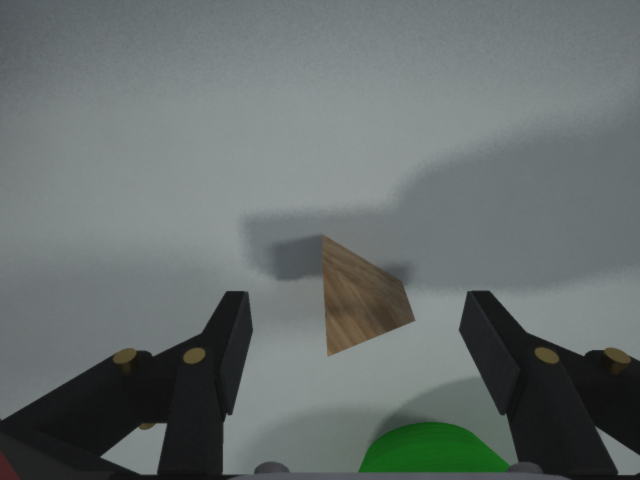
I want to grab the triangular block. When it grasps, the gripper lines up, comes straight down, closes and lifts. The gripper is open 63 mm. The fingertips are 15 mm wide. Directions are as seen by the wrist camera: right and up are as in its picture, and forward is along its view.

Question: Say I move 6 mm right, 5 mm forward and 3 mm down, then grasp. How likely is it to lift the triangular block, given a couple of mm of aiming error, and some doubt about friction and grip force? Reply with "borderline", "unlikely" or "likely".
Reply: borderline

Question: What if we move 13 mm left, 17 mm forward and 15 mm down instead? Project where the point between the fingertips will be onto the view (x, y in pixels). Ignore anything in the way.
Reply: (313, 346)
